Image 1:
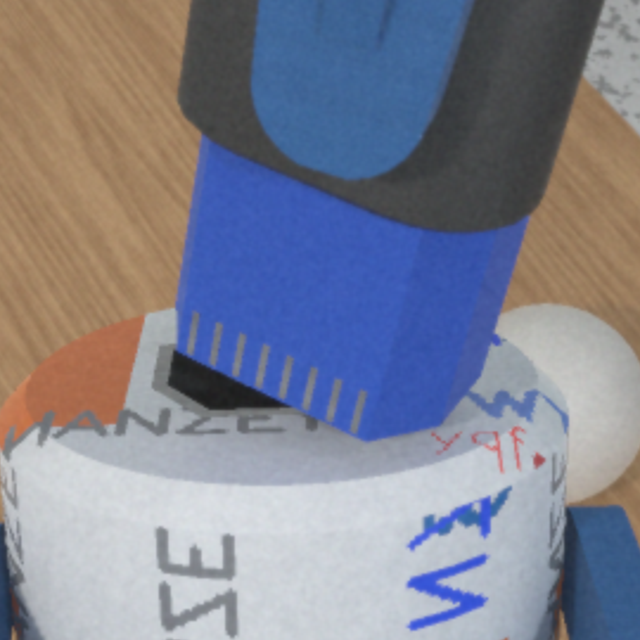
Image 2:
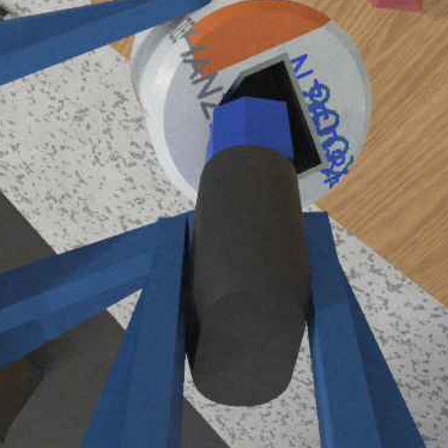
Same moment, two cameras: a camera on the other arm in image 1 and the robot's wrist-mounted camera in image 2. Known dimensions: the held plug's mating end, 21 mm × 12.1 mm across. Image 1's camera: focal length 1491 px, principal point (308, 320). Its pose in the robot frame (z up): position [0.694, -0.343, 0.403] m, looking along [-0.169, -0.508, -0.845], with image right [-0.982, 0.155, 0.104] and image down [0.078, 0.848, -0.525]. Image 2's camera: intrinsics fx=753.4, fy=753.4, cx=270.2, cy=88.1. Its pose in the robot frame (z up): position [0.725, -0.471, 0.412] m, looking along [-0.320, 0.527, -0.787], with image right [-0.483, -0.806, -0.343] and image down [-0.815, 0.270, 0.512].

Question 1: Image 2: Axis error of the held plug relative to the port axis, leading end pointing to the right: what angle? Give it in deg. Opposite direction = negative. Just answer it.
11
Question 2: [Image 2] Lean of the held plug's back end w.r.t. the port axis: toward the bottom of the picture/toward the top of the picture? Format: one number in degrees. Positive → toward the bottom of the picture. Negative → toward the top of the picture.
16
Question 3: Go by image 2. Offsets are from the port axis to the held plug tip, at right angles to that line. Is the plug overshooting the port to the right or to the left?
left
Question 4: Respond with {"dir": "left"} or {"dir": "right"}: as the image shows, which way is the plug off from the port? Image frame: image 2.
{"dir": "left"}
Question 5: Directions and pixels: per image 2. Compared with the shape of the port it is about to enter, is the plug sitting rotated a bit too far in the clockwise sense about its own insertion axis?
Yes
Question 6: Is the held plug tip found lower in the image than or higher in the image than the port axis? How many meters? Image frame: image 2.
0.0022 m lower
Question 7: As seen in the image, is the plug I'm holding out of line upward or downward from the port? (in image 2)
downward
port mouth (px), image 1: (313, 375)
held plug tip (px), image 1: (311, 357)
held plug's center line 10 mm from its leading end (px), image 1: (338, 236)
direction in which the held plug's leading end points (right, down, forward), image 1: [-0.18, 0.81, 0.56]
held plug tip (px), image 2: (241, 147)
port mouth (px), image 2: (271, 126)
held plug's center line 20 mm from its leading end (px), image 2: (243, 219)
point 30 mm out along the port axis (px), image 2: (323, 182)
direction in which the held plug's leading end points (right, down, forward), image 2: [-0.05, -0.48, 0.87]
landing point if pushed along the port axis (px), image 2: (236, 141)
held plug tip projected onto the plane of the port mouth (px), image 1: (312, 411)
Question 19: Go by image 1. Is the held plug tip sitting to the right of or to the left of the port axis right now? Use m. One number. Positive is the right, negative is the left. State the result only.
-0.0001
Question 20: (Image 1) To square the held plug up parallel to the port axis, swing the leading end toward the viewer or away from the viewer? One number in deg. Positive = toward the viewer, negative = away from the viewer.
16
